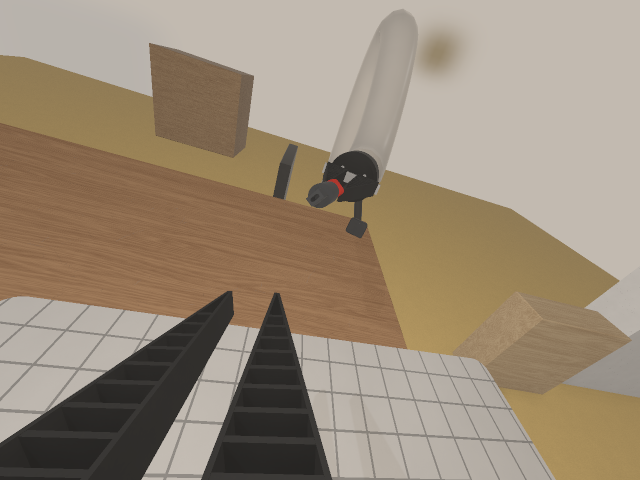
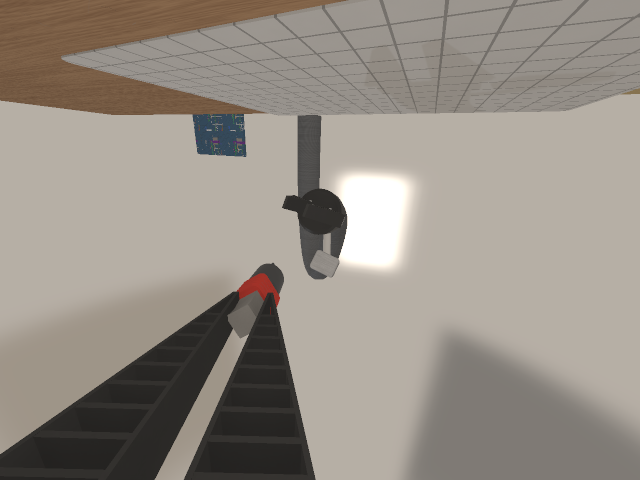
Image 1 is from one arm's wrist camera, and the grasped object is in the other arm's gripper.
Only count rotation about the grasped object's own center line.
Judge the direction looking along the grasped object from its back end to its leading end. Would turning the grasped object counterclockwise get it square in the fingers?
No

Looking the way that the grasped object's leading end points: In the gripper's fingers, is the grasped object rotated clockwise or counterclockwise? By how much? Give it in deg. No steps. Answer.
Counterclockwise, 31°

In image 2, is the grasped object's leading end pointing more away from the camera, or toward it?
Away
